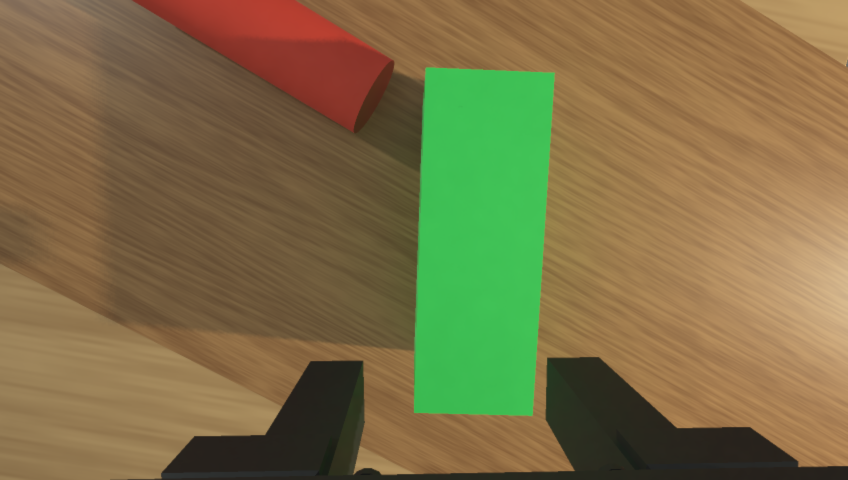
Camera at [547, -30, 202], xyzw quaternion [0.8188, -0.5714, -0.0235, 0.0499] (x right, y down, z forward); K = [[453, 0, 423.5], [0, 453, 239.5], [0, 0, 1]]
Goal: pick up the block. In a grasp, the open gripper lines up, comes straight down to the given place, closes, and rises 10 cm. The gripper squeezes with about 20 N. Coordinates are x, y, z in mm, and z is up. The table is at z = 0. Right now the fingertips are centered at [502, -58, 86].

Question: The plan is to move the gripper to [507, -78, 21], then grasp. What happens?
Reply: A finger hits the block on the way in.
